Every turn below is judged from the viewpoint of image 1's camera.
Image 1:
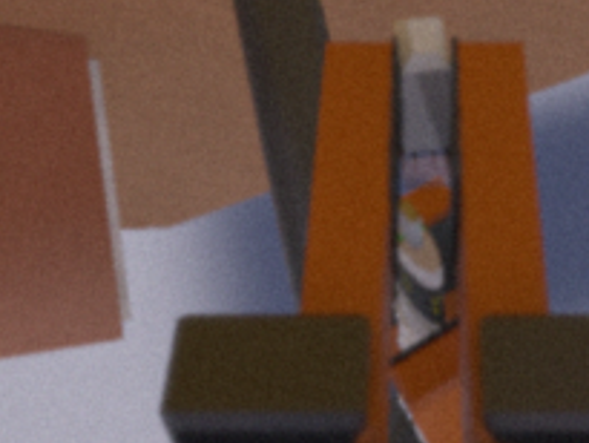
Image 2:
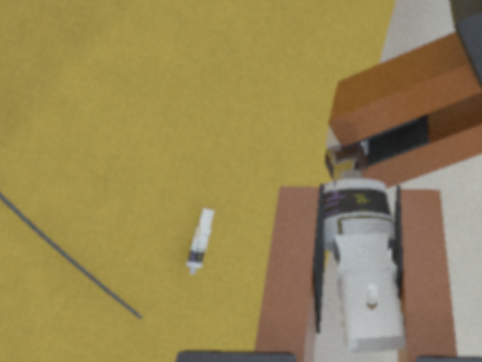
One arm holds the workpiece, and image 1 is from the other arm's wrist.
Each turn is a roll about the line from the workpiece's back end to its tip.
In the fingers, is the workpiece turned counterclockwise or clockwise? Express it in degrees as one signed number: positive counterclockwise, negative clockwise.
0
